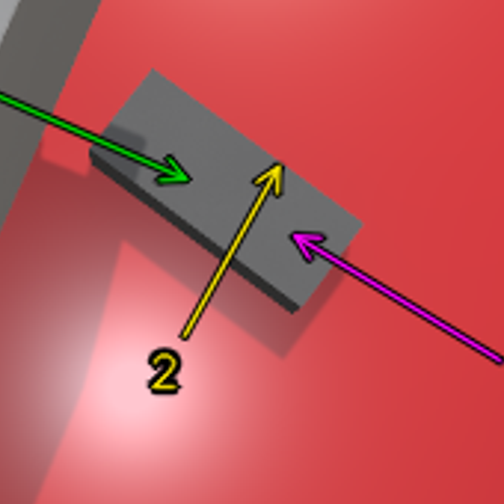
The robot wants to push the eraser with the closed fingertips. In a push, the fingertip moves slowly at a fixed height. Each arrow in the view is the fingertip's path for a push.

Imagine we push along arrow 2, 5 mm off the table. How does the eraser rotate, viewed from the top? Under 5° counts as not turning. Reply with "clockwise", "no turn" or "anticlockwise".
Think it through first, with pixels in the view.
The push goes from (184, 336) to (278, 167).
In the view, it goes mostly up.
The center of mass is at (223, 192).
The push's line passes right of the center of mass.
Pushing up, right of the center of mass, turns it counterclockwise.
Answer: anticlockwise
